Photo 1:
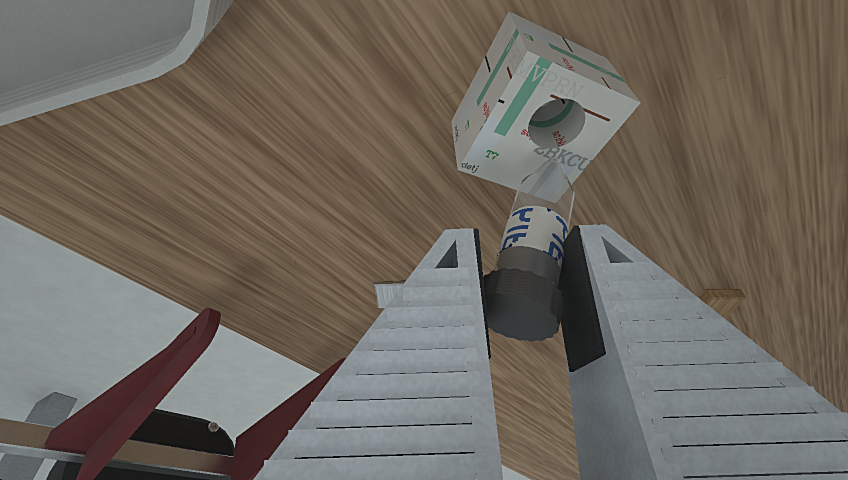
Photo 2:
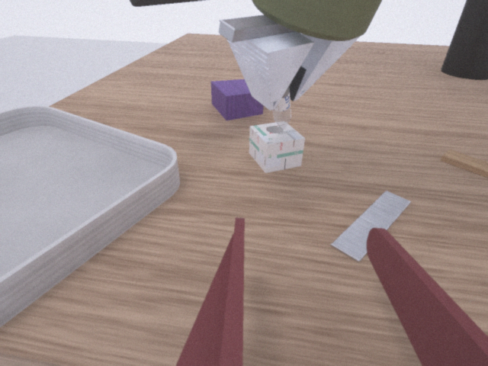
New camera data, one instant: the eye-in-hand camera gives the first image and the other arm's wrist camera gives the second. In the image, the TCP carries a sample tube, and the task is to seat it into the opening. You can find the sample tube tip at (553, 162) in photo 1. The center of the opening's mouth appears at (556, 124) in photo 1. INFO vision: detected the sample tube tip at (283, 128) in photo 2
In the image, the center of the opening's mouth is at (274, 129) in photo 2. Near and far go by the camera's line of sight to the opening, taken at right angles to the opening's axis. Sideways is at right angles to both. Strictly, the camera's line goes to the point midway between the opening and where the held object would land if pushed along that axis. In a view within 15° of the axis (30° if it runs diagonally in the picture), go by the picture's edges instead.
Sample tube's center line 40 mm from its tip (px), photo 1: (518, 301)
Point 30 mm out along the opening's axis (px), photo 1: (596, 213)
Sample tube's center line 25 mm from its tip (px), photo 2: (280, 101)
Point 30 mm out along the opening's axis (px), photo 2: (277, 89)
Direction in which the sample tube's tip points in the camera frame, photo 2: [0.18, 0.59, 0.79]
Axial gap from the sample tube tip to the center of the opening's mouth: 3 mm
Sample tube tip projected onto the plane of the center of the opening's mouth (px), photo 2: (283, 132)
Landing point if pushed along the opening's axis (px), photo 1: (549, 153)
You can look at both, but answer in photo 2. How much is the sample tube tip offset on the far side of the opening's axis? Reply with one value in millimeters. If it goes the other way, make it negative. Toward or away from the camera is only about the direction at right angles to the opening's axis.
-5
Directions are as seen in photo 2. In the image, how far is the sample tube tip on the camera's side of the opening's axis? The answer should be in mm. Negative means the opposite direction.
5
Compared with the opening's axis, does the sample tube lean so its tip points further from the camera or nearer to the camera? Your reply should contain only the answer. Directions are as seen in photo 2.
Further
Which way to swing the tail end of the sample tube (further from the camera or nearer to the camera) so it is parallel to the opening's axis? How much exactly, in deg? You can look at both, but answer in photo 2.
Further, 20°
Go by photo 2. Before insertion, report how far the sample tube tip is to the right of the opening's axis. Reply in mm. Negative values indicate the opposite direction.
6
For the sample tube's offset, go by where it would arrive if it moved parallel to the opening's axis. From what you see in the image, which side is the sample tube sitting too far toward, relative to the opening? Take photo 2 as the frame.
The right
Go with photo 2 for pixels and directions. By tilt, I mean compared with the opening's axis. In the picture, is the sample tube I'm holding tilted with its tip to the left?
No
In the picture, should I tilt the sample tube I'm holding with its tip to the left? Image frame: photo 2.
Yes
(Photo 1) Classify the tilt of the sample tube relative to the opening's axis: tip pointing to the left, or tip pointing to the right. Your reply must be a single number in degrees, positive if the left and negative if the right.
-21
